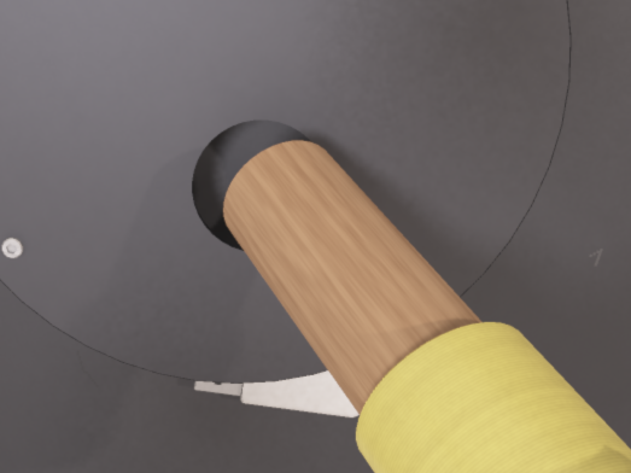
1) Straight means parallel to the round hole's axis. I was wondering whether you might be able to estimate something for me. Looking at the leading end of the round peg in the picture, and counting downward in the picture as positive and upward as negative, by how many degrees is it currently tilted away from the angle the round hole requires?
-21°
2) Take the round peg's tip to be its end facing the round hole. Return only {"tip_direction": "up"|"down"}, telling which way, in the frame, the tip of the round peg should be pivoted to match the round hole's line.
{"tip_direction": "down"}
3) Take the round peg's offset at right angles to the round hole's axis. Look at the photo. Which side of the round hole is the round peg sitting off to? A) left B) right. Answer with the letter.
B
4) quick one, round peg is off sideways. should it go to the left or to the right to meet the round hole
to the left
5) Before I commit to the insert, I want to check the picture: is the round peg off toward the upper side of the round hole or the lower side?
It's off toward the upper side in the picture.
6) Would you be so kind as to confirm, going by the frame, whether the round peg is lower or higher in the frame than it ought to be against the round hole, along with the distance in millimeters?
Higher, 3.3 mm
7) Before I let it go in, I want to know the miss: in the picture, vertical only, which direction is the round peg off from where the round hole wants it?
Up
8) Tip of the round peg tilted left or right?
Left
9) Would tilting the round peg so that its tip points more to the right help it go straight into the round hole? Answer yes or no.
yes
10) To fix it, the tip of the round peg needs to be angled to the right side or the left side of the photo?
It needs to be angled to the right side.
